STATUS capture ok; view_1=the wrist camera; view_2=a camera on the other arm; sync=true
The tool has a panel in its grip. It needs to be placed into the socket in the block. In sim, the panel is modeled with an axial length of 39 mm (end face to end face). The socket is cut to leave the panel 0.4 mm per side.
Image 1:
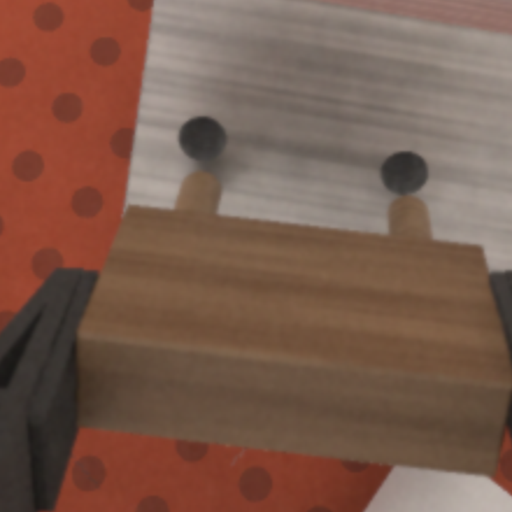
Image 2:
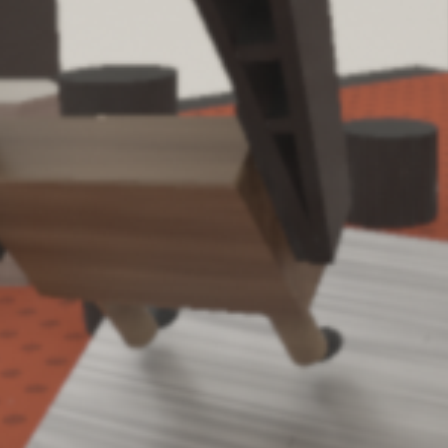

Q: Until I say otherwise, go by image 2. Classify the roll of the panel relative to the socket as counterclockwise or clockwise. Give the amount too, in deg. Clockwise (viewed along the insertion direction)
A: Counterclockwise, 4°
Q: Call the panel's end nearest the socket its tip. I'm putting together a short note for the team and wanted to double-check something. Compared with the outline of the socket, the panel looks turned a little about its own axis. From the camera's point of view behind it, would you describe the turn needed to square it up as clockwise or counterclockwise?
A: Clockwise
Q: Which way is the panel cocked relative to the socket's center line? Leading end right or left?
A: Right
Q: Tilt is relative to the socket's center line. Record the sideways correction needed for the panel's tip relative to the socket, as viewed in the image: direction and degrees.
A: Left, 4°
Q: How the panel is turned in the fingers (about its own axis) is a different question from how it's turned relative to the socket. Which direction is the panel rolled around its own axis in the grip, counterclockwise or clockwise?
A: Clockwise
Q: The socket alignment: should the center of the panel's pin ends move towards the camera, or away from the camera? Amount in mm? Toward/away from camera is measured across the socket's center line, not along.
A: Away, 4.0 mm
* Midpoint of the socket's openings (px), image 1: (303, 156)
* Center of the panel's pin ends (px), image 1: (304, 199)
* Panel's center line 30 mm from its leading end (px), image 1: (293, 346)
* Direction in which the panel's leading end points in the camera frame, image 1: [0.06, -0.35, 0.94]
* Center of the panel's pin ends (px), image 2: (223, 344)
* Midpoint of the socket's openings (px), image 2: (237, 328)
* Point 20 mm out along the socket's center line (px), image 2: (191, 231)
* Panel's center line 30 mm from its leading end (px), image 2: (134, 198)
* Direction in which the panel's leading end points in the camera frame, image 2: [0.41, 0.61, 0.68]
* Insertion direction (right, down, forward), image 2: [0.36, 0.65, 0.67]
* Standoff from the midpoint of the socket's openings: 2.7 mm
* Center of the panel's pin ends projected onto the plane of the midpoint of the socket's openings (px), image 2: (229, 356)
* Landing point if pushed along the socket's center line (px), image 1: (304, 190)
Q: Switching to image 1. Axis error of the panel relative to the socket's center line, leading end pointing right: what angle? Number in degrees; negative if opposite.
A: 3
